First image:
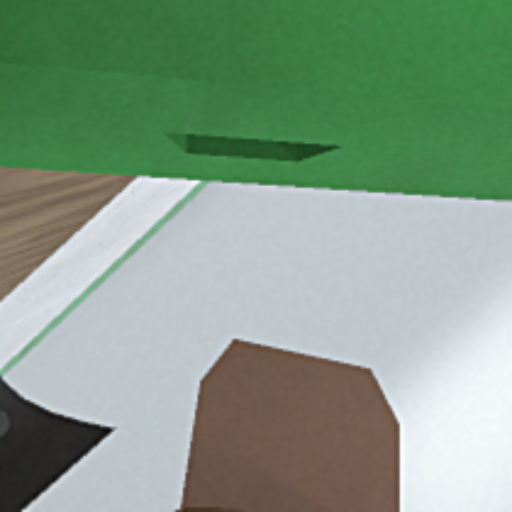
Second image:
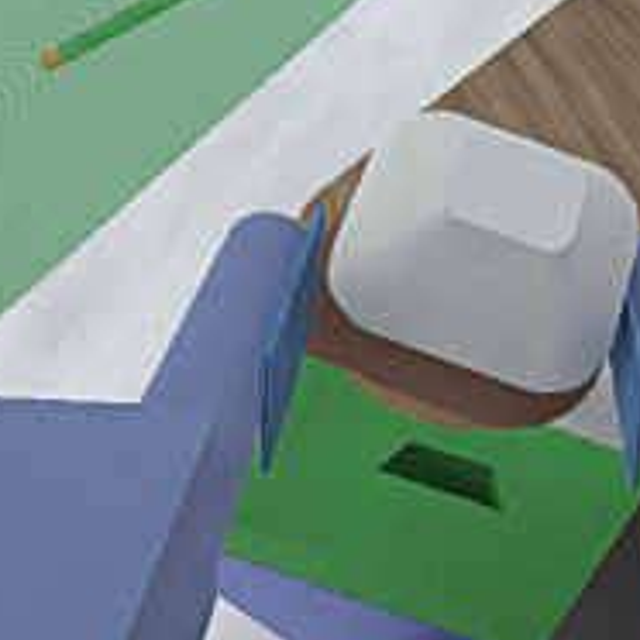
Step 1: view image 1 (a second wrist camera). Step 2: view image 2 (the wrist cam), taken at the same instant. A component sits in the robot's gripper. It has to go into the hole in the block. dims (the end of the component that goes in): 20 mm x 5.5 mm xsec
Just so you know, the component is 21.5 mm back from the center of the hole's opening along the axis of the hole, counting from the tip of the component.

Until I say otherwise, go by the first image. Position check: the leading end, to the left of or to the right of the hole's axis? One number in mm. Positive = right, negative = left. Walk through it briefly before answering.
Leading end at [297, 359], hole at [248, 148]
Gap along the axis ≈ 21.5 mm
Pushed straight in, it lands at [289, 155]
Its miss has a component of 39.9 px right
Scale that way ≈ 8.63 px/mm
Offset = 39.9 / 8.63 = 4.6 mm
So: 4.6

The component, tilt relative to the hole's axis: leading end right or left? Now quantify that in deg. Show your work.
Leading end at [297, 359]
10 mm back along its center line: [288, 471]
If it were straight, that would be at [302, 474]
The difference has a component of 14.6 px left
At about 10.51 px/mm, that's 14.6 / 10.51 = 1.4 mm
Its tail end leans asin(1.4 / 10) = 8° that way, so its leading end points right
So: right, 8 degrees

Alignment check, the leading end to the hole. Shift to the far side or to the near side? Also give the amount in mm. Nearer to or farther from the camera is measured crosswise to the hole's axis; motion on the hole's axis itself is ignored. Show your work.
The first image: leading end at [297, 359], hole at [248, 148]
The second image: leading end at [417, 396], hole at [445, 472]
Let g be the gap along the axis, d the offset away from the first image's camera, and s the offset to the right in the first image
s ≈ 4.6 mm
In the first image it looks 20.9 mm out along the axis: 0.94 g + 0.35 d - 0.01 s = 20.9
In the second image it looks 10.0 mm out along the axis: 0.36 g + 0.93 d + 0.01 s = 10.0
Solving: g = 21.4 mm, d = 2.4 mm
So: near side, 2.4 mm

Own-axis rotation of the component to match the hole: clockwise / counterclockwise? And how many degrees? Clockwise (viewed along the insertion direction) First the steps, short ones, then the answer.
Across its leading end, its midline runs from [231, 344] to [362, 373]
Matched to the hole, that would run from [232, 344] to [362, 373]
So it's rolled about 1° counterclockwise
So: clockwise, 1 degree

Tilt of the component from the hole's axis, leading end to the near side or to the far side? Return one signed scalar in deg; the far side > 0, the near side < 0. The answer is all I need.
9

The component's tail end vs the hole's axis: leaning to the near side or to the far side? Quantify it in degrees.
near side, 9 degrees
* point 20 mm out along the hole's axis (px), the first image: [251, 339]
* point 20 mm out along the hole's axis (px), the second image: [448, 417]
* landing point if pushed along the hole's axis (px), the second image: [416, 455]
